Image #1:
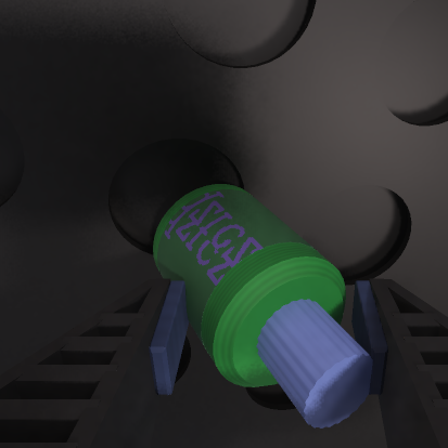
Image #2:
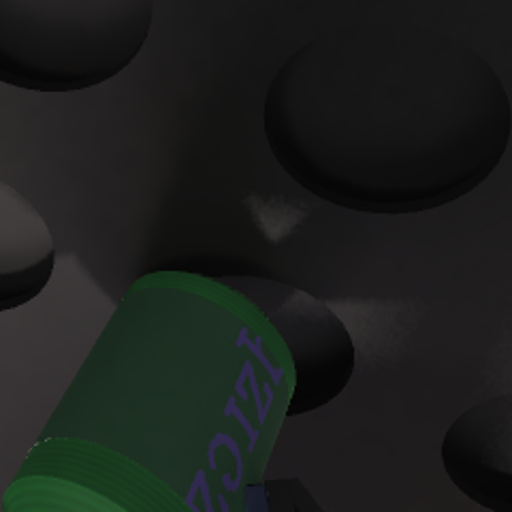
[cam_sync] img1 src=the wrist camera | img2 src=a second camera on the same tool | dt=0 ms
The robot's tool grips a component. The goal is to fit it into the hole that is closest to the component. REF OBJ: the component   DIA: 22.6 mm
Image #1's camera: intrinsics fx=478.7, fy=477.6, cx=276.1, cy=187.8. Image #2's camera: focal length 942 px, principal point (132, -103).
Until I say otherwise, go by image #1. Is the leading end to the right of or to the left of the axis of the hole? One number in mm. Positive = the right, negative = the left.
+4.3
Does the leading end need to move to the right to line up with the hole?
No
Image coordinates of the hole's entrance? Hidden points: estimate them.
(179, 201)
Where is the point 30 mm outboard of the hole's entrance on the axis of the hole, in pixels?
(190, 299)
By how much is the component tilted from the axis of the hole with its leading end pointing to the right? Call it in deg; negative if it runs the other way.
-16.6
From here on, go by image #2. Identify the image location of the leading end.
(211, 332)
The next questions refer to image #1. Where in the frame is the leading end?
(207, 233)
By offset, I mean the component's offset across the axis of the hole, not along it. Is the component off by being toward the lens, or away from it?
Away from the lens, 6.3 mm.
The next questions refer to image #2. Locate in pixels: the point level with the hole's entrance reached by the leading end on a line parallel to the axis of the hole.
(214, 311)
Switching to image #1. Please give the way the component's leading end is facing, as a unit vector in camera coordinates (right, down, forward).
[-0.50, -0.38, 0.78]
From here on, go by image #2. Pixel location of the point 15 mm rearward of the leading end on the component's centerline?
(160, 437)
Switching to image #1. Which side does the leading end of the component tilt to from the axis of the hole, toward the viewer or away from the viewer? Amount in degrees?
Toward, 1.2 degrees
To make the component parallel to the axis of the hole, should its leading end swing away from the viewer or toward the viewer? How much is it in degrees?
Away, 1.2 degrees
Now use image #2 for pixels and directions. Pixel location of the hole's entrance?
(251, 349)
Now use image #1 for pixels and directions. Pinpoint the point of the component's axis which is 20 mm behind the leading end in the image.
(255, 289)
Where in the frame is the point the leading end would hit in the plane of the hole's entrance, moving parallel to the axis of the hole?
(205, 225)
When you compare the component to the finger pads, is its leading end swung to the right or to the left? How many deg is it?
Left, 30.0 degrees
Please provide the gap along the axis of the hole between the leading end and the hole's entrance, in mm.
3.1 mm
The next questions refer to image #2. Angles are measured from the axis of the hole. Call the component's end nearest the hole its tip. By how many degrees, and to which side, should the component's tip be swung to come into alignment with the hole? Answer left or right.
16.7 degrees, left
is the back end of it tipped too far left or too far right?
left
